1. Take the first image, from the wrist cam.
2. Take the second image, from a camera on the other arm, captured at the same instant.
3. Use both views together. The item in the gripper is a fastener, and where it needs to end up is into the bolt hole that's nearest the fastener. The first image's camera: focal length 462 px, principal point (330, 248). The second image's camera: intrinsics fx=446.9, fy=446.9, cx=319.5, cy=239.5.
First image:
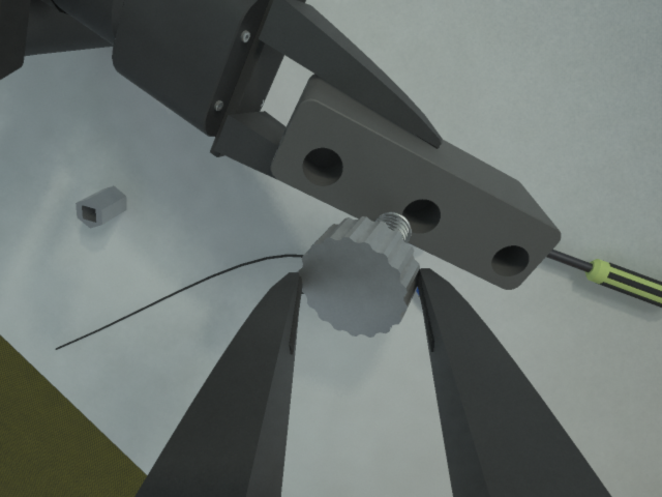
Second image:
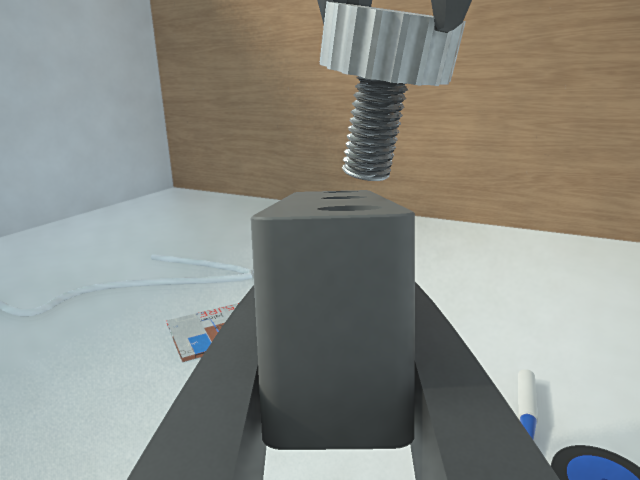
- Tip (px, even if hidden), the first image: (393, 228)
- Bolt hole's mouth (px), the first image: (421, 216)
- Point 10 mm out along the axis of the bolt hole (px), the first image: (424, 227)
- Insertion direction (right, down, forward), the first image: [0.03, -0.51, 0.86]
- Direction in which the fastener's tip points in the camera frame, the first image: [0.41, -0.45, 0.79]
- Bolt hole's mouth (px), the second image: (344, 197)
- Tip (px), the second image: (365, 172)
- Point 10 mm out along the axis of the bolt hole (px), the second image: (343, 168)
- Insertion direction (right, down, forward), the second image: [0.03, 0.99, 0.15]
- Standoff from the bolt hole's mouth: 8.5 mm
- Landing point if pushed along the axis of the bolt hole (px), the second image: (366, 198)
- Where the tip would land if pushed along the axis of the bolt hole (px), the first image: (391, 219)

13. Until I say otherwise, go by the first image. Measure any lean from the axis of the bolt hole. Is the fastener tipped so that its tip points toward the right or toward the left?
Its tip points toward the right.

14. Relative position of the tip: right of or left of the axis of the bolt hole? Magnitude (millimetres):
12.2 mm left

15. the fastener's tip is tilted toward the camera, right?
no

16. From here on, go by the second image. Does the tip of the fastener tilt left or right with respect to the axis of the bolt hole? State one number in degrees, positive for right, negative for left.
-10

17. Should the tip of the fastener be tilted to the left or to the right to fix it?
The tip should be tilted to the right.
